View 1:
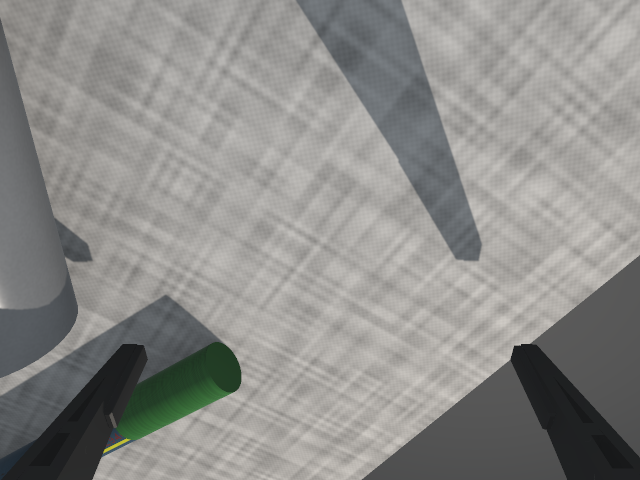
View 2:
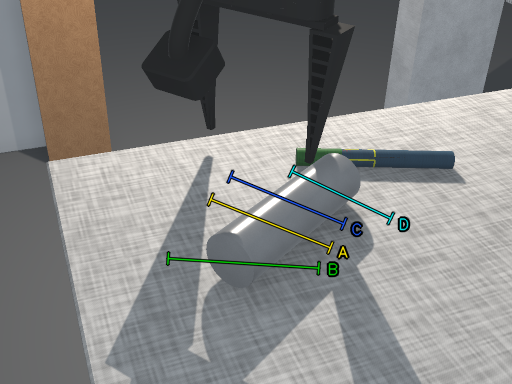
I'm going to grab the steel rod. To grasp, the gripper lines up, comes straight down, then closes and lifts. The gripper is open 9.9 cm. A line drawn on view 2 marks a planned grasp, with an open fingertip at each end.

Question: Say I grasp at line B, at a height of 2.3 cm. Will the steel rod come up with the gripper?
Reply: No
